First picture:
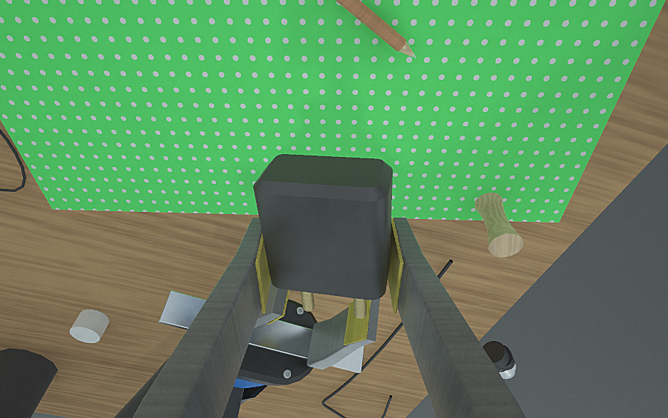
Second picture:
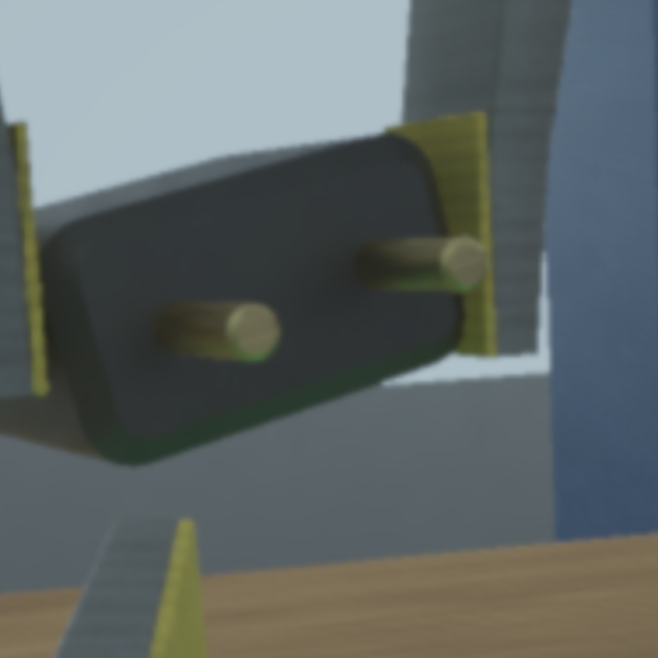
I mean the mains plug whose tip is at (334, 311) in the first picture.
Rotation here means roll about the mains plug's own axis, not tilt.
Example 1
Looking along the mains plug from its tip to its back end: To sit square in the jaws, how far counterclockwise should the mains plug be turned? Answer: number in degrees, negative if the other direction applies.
-13
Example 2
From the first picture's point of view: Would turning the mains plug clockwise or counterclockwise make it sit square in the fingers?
counterclockwise
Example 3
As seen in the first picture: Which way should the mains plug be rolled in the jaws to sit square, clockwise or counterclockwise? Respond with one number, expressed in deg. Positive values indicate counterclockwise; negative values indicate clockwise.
13
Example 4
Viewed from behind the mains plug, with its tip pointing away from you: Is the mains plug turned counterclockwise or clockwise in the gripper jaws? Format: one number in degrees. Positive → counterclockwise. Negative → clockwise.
-13
